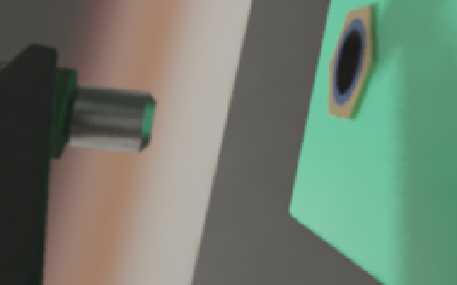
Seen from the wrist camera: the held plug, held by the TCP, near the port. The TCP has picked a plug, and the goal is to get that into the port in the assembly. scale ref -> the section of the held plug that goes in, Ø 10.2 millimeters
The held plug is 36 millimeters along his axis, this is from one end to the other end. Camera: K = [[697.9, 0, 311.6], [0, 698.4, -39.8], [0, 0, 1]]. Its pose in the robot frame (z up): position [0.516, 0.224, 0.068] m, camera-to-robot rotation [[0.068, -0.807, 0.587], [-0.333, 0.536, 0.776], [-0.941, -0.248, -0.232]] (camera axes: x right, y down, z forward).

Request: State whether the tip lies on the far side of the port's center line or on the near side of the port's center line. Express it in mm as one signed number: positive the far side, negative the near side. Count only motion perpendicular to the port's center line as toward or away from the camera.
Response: 15.2
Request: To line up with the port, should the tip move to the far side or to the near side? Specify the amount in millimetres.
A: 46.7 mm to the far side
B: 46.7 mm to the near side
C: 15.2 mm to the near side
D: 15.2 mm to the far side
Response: C
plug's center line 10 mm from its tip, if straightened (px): [93, 111]
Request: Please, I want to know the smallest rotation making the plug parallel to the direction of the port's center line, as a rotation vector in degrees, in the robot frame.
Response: [7, 2, 0]
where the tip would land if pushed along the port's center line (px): [302, 152]
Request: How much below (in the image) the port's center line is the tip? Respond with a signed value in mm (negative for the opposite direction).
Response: 16.2
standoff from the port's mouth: 26.5 mm
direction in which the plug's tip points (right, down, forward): [0.98, 0.15, 0.16]
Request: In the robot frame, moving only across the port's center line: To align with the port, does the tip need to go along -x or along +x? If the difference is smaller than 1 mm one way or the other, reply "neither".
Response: +x
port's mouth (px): [348, 61]
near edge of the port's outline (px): [359, 61]
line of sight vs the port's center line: 72°
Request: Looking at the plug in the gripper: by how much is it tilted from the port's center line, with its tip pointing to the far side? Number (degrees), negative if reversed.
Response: -5
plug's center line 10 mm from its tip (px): [92, 116]
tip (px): [153, 123]
